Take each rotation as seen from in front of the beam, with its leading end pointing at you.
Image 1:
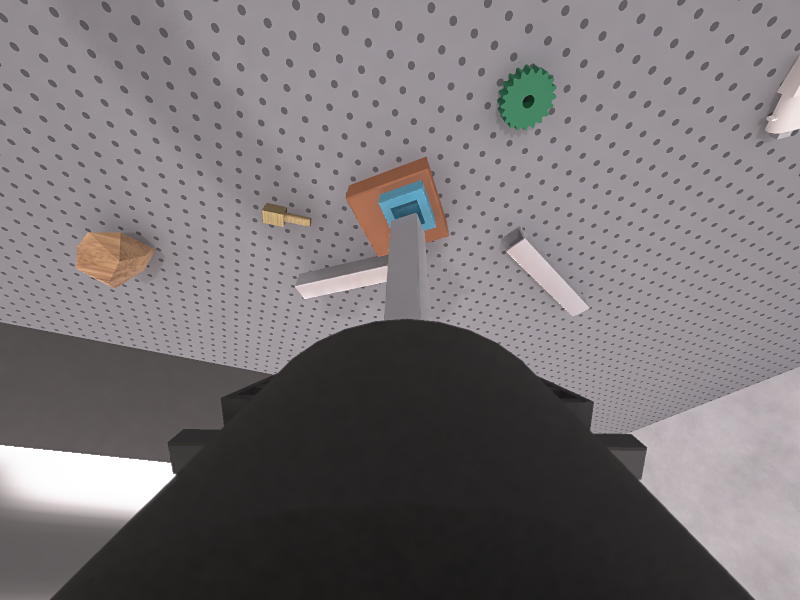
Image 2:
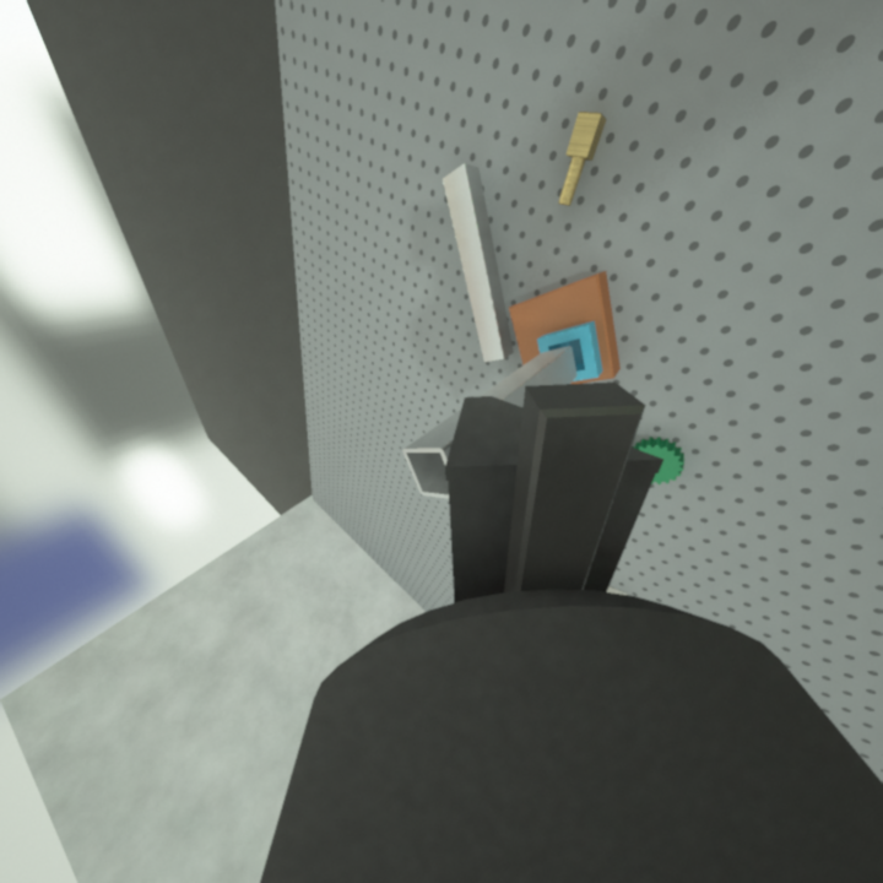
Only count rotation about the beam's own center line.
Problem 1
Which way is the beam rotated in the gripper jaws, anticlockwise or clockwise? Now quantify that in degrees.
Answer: clockwise, 20°
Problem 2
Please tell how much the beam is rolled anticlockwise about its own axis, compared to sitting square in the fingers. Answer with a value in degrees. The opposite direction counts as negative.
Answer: -20
